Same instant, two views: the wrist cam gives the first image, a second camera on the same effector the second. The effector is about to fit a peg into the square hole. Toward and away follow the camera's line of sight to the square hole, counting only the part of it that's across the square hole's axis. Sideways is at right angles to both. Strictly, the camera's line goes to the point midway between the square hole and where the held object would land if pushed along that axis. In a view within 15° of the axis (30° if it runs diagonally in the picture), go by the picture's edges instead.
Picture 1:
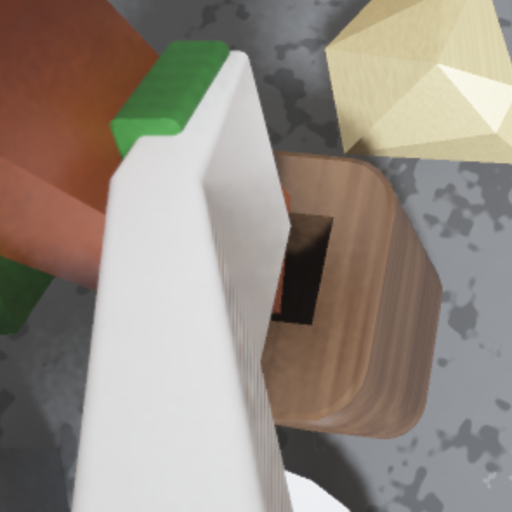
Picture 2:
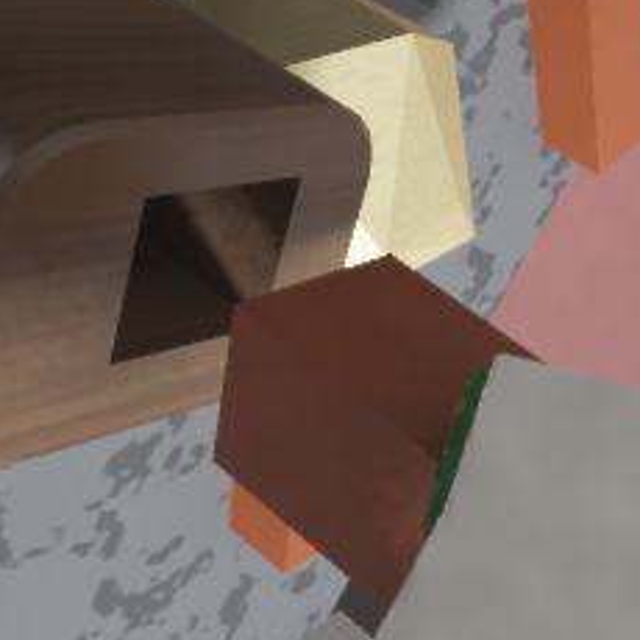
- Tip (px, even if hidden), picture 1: [227, 254]
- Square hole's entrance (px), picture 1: [268, 264]
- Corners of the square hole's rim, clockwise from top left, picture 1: [227, 205], [334, 216], [311, 325], [200, 313]
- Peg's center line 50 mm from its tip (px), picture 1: [31, 126]
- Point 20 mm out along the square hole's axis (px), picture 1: [225, 231]
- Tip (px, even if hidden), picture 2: [298, 350]
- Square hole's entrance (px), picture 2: [208, 267]
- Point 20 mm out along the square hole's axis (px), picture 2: [344, 366]
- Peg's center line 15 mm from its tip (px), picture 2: [407, 435]
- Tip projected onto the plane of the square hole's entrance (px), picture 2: [187, 267]
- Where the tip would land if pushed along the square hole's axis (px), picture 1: [262, 279]

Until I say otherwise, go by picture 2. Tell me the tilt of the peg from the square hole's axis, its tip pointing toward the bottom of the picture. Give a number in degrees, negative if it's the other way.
-1

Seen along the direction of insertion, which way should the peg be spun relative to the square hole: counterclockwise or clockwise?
It should be spun clockwise.

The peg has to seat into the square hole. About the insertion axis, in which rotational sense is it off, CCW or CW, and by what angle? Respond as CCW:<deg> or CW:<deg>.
CCW:7

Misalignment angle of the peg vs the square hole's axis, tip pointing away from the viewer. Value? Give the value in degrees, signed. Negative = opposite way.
0

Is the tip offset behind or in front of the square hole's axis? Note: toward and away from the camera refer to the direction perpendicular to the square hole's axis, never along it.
In front

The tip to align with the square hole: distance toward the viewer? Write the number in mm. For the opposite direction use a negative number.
-2.4
